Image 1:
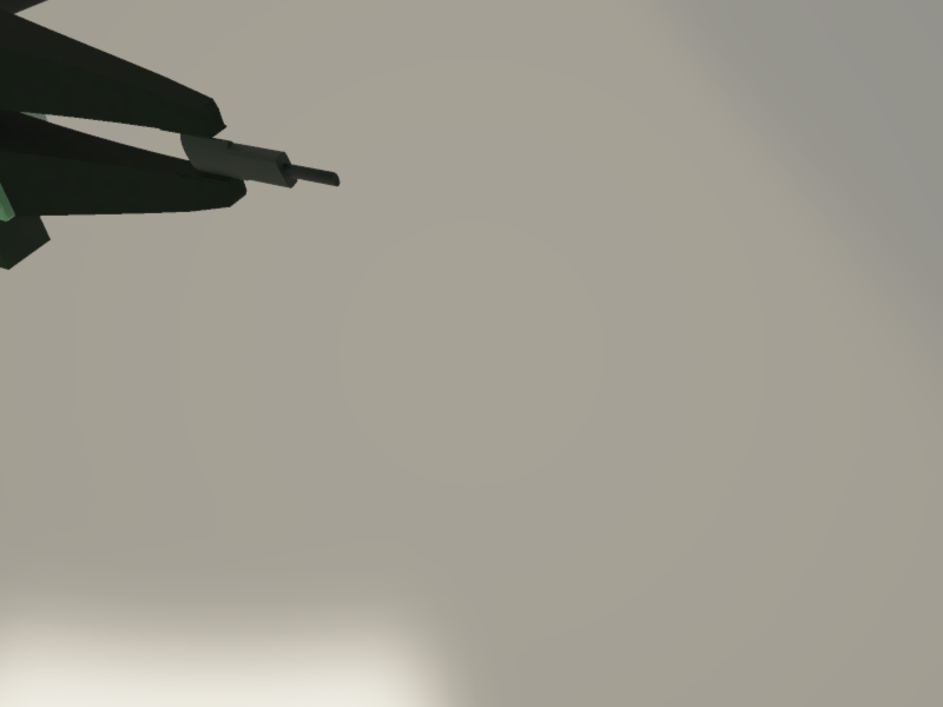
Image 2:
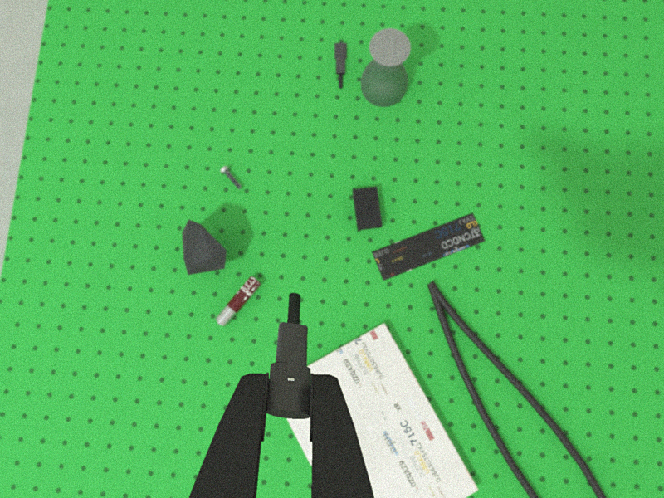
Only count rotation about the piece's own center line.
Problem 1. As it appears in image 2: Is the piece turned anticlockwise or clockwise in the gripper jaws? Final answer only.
Clockwise
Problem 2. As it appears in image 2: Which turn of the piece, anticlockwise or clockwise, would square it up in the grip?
Anticlockwise
